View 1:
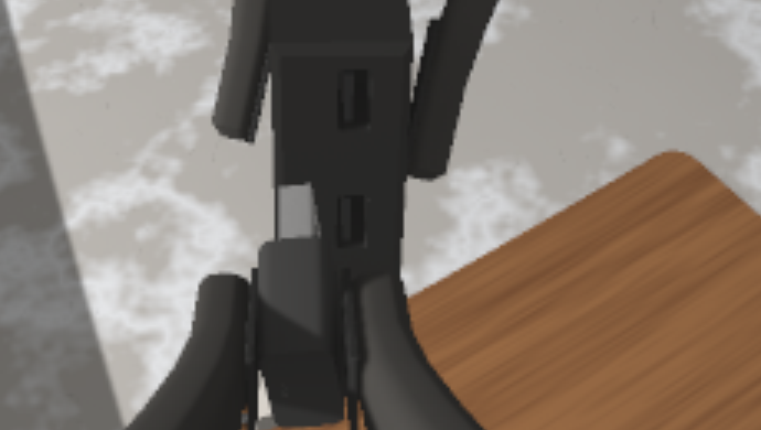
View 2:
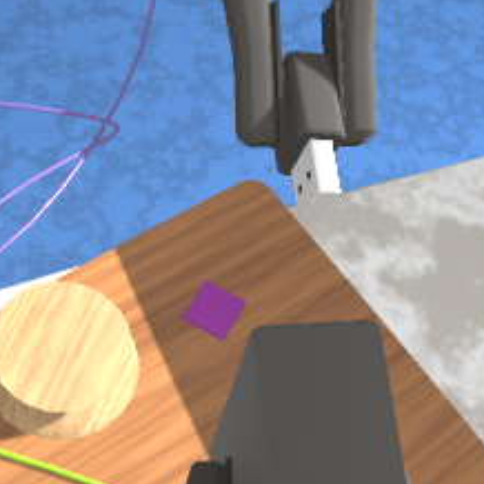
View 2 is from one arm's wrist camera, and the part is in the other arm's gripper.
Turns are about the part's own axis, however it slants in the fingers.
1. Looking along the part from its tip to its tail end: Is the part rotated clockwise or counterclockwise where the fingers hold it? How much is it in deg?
clockwise, 8°
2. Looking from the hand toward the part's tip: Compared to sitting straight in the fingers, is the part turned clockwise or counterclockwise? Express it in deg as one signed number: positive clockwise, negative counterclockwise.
-8
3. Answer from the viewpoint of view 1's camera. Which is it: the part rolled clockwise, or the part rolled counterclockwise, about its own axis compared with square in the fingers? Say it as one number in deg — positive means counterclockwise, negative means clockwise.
8
